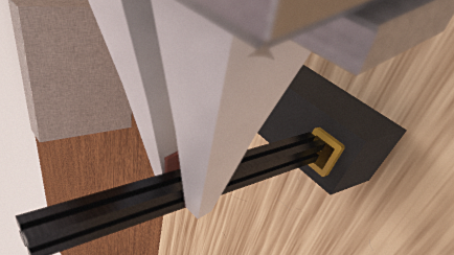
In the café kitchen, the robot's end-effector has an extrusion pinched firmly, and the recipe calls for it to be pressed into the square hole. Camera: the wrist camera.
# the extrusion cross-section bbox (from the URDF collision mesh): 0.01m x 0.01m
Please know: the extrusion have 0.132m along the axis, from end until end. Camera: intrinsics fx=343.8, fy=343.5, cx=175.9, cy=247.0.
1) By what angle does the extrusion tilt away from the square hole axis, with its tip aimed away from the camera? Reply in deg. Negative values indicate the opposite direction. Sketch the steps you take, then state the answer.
If it were straight, the extrusion would be seen about 38° from end-on
It's seen about 37° from end-on
Its back end leans 38 - 37 = 1° toward the camera, so its tip points away from the camera
So: 1

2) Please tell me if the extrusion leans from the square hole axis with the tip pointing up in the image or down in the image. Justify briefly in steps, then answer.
Tip at [312, 146]
50 mm back along its center line: [233, 172]
If it were straight, that would be at [231, 168]
The difference has a component of 3.9 px down in the image
At about 2.53 px/mm, that's 3.9 / 2.53 = 1.5 mm
Its back end leans asin(1.5 / 50) = 2° that way, so its tip points up in the image
So: up

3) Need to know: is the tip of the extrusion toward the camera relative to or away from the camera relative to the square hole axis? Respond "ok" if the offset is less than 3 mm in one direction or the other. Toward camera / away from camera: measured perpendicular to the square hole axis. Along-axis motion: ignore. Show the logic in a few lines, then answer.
Tip at [312, 146], square hole at [319, 152]
Gap along the axis ≈ 0.5 mm
Pushed straight in, it lands at [313, 146]
Its miss has a component of 4.5 px away from the camera
Scale that way ≈ 1.87 px/mm
Offset = 4.5 / 1.87 = 2.4 mm
So: ok

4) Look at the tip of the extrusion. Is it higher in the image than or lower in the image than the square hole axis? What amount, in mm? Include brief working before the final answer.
Tip at [312, 146], square hole at [319, 152]
Gap along the axis ≈ 0.5 mm
Pushed straight in, it lands at [313, 146]
Its miss has a component of 7.3 px up in the image
Scale that way ≈ 2.18 px/mm
Offset = 7.3 / 2.18 = 3.3 mm
So: higher, 3.3 mm

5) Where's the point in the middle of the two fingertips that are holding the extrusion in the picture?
[181, 194]

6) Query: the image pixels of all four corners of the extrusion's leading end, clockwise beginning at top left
[309, 131], [326, 143], [315, 161], [300, 150]

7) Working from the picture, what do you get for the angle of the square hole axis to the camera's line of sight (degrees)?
37 degrees

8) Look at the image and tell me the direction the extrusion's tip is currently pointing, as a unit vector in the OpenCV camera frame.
[0.82, -0.34, 0.46]

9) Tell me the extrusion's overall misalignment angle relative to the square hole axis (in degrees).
2 degrees
